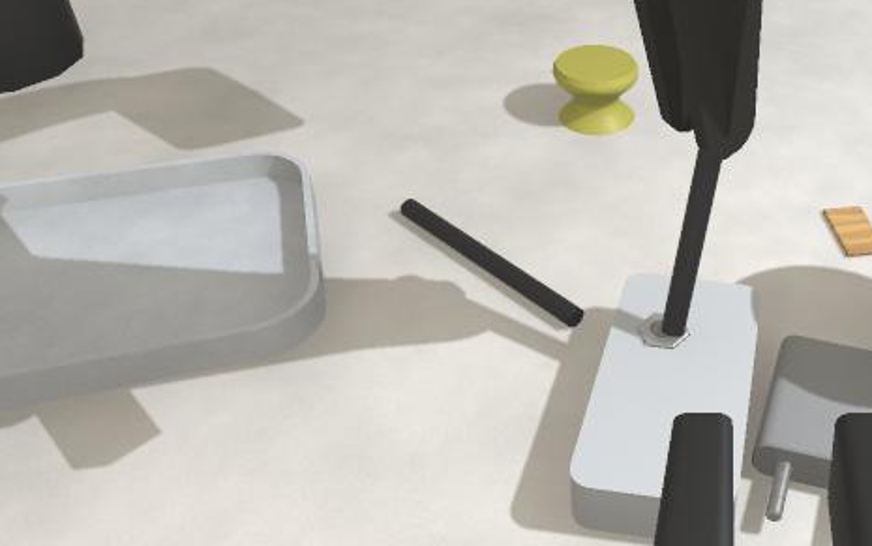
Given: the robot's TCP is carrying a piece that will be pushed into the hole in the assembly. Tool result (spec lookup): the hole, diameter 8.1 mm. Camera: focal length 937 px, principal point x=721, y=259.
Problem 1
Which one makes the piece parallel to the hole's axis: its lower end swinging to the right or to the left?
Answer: Right

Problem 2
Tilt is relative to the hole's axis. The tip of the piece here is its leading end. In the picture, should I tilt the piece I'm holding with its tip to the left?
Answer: No

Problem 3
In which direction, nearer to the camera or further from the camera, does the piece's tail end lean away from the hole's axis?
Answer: Further

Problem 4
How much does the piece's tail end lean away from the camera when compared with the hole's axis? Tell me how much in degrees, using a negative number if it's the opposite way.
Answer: 17.7

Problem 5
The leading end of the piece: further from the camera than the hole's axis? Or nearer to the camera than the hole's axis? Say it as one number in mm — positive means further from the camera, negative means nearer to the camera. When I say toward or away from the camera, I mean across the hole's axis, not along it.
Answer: -3

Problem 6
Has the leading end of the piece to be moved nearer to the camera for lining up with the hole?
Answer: No
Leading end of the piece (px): x=672, y=331
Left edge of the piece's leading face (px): x=660, y=329
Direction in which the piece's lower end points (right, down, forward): [-0.21, 0.91, 0.35]
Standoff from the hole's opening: 2 mm
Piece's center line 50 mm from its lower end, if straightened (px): x=679, y=192
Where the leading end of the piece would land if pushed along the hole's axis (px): x=672, y=335
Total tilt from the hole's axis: 19.6°
